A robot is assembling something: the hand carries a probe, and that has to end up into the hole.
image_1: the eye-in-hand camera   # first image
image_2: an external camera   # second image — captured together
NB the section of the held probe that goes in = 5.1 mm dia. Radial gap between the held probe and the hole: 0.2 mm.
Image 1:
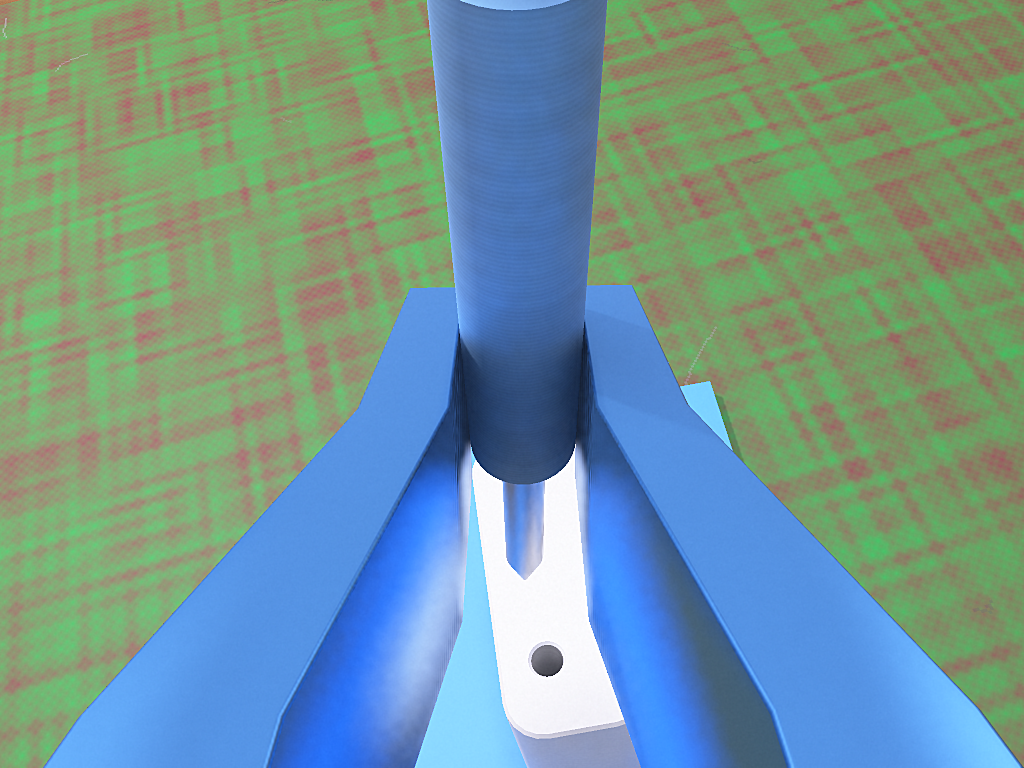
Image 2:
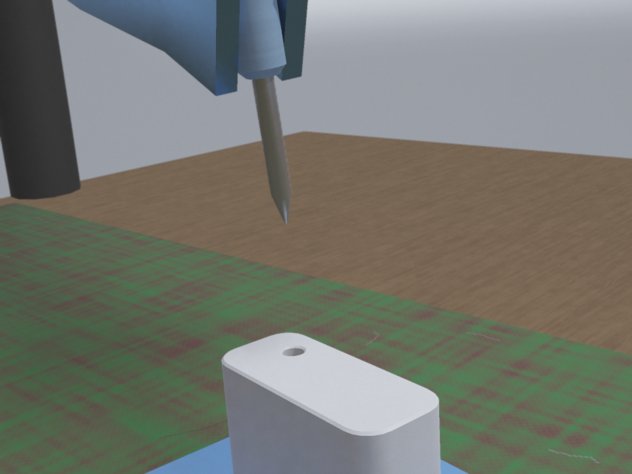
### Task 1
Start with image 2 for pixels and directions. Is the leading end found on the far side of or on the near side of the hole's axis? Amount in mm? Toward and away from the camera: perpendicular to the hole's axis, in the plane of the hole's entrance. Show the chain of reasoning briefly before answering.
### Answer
Image 2: leading end at [286, 222], hole at [293, 350]
Image 1: leading end at [524, 577], hole at [547, 659]
Let g be the gap along the axis, d the offset away from image 2's camera, and s the offset to the right in image 2
s ≈ 0.7 mm
In image 2 it looks 30.2 mm out along the axis: 0.92 g + 0.4 d = 30.2
In image 1 it looks 11.6 mm out along the axis: 0.33 g - 0.73 d + 0.6 s = 11.6
Solving: g = 33.0 mm, d = -0.4 mm
Final answer: Near side, 0.4 mm
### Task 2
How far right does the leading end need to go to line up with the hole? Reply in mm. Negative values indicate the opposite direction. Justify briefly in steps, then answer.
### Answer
Leading end at [286, 222], hole at [293, 350]
Gap along the axis ≈ 33.2 mm
Pushed straight in, it lands at [296, 351]
Its miss has a component of 2.8 px right
Scale that way ≈ 4.01 px/mm
Offset = 2.8 / 4.01 = 0.7 mm
Final answer: -0.7
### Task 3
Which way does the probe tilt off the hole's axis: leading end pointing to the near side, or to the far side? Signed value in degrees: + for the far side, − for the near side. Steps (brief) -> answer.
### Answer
If it were straight, the probe would be seen about 75° from end-on
It's seen about 72° from end-on
Its tail end leans 75 - 72 = 3° to the near side, so its leading end points to the far side
Final answer: 3
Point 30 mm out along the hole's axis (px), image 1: [530, 590]
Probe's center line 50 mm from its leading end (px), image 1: [522, 369]
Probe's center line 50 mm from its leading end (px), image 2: [251, 7]
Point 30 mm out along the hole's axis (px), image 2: [284, 235]
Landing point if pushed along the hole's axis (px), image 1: [544, 656]
